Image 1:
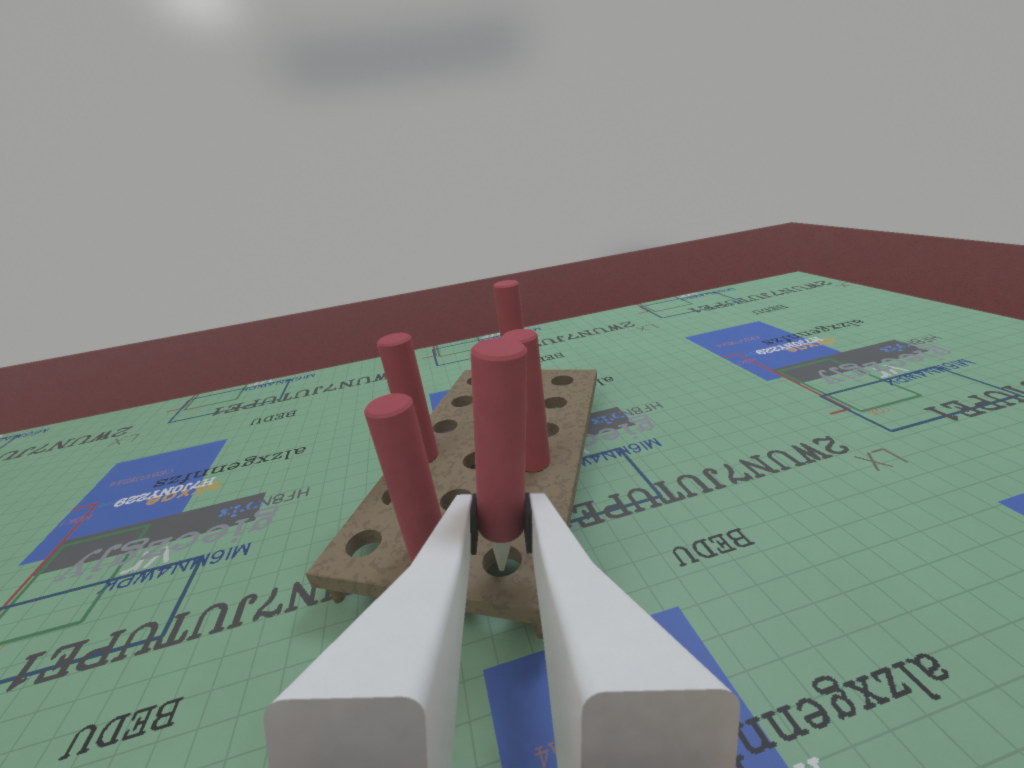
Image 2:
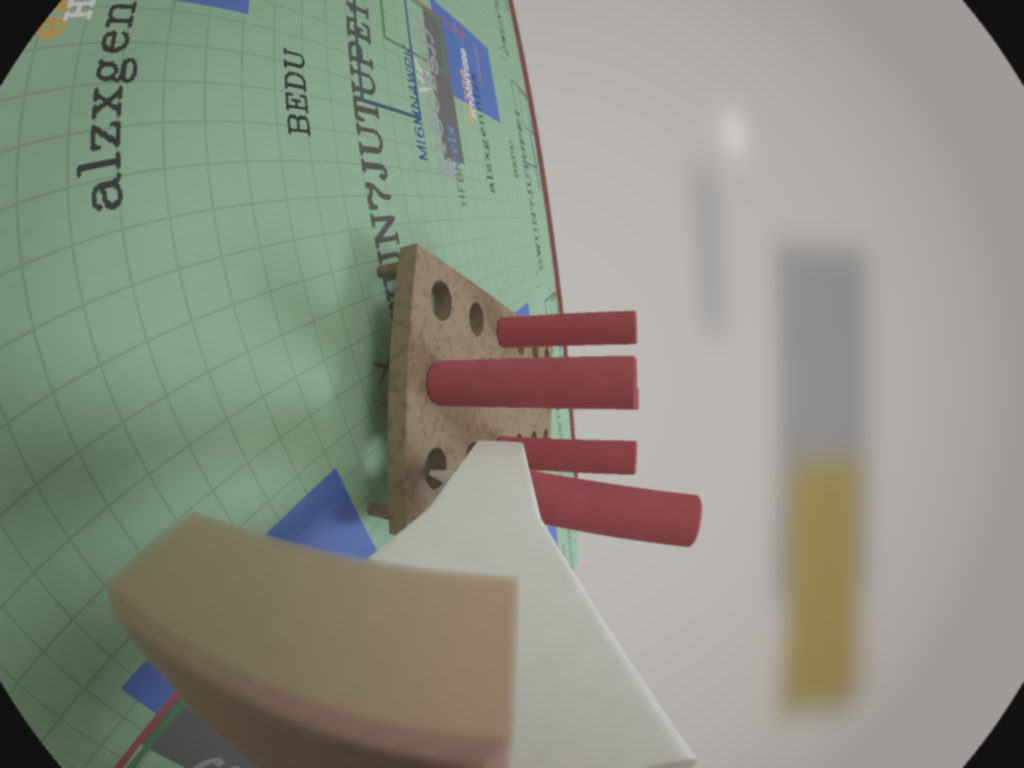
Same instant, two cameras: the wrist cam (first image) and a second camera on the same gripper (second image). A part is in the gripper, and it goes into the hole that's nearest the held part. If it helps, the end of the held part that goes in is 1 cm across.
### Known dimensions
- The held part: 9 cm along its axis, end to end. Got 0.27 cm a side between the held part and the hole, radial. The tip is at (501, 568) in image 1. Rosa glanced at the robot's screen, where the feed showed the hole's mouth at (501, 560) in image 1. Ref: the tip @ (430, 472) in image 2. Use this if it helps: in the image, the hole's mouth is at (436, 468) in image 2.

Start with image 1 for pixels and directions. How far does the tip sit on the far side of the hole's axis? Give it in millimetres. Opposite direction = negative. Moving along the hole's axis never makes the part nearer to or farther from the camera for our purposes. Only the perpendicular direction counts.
-4
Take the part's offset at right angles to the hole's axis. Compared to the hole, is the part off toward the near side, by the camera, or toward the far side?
Toward the near side, 4 mm.
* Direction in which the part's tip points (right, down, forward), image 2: [-0.94, -0.12, 0.32]
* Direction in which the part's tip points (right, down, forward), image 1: [0.01, 0.90, 0.44]
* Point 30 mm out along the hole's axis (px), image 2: (514, 476)
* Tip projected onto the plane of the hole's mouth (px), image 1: (501, 569)
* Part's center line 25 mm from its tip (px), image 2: (496, 488)
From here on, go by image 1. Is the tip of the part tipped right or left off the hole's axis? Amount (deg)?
7 degrees left
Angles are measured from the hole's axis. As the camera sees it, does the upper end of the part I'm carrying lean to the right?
Yes
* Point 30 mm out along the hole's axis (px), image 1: (490, 500)
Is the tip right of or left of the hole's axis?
Left
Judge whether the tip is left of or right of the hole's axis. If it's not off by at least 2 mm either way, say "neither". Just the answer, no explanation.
neither
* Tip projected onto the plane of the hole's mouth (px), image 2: (430, 472)
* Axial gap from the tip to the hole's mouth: 0 mm
